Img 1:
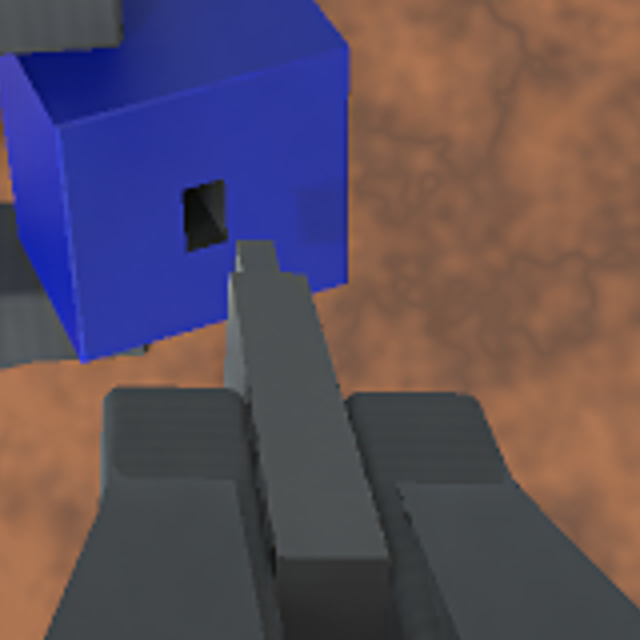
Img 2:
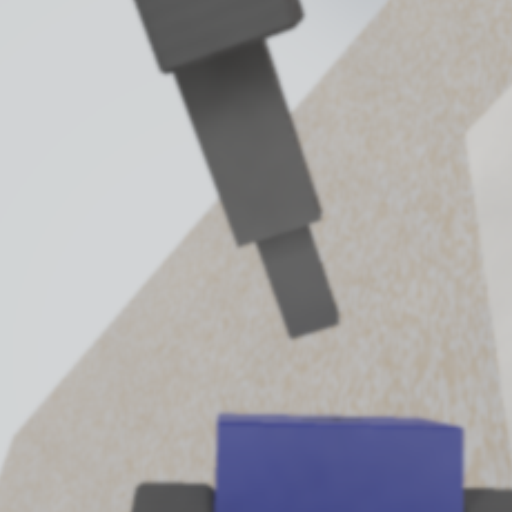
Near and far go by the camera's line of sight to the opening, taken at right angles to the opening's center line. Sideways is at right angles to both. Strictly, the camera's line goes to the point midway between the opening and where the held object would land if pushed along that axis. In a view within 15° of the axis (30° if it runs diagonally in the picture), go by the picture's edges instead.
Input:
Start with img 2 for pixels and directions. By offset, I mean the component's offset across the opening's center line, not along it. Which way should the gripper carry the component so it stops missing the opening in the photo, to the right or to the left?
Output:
It should carry it to the right.
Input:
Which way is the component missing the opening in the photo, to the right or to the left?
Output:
It's missing it to the left.
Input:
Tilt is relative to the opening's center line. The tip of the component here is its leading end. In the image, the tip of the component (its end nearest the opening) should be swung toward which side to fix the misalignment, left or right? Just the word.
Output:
left
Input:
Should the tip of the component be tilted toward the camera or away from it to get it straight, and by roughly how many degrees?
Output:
Toward the camera, 19.6°
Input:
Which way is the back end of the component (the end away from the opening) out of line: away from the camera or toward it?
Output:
Toward it
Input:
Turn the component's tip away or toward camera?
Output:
toward
